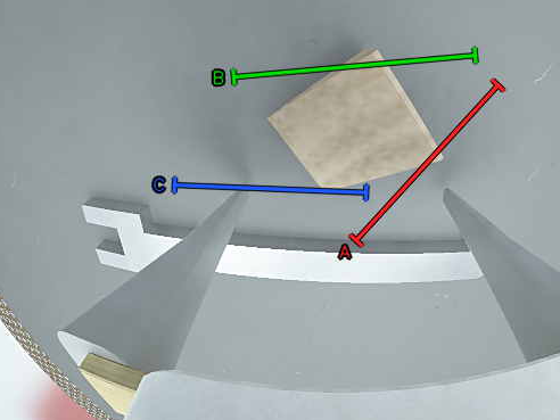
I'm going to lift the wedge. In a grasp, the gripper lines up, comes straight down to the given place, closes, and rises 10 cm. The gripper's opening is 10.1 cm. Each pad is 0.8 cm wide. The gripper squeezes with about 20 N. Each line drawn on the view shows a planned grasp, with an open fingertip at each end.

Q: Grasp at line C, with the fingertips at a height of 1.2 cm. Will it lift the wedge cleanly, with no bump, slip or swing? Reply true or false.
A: false
